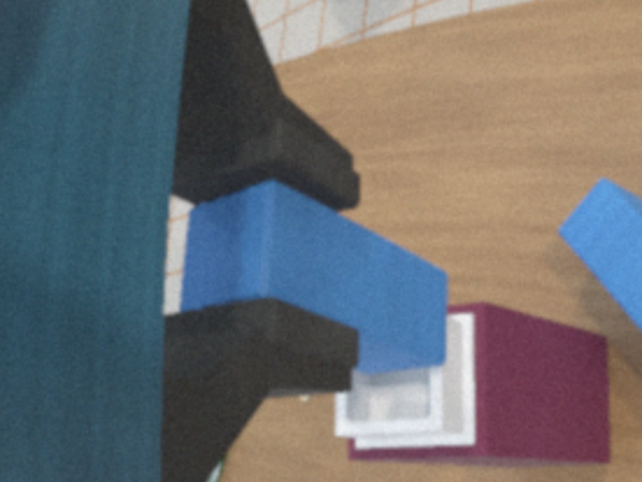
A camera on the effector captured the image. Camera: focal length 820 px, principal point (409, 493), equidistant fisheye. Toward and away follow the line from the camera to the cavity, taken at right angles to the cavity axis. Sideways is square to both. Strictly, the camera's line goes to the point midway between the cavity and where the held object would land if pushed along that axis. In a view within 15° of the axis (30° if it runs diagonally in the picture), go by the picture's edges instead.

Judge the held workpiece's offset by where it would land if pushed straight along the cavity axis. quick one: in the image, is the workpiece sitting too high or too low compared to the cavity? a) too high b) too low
a
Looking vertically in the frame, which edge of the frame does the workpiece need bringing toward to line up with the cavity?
The bottom edge
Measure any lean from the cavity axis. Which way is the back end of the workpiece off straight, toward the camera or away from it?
Away from the camera, by 9.5°.
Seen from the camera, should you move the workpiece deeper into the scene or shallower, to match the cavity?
Deeper
